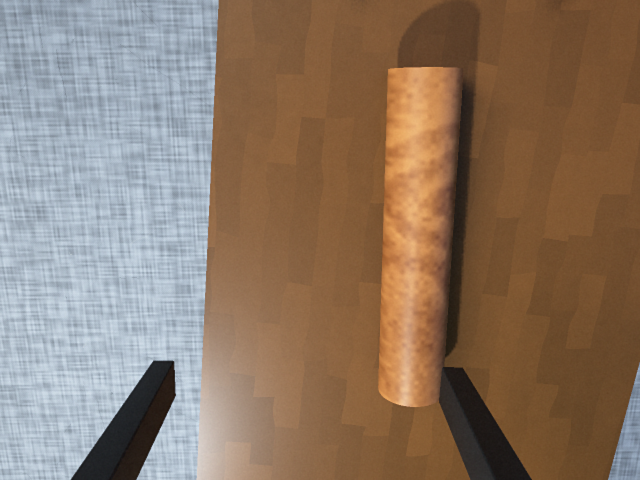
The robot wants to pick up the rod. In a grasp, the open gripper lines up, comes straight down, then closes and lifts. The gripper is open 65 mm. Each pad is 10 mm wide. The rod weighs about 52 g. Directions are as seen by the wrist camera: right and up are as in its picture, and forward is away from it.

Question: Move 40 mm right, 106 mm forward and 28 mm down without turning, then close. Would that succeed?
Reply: Yes
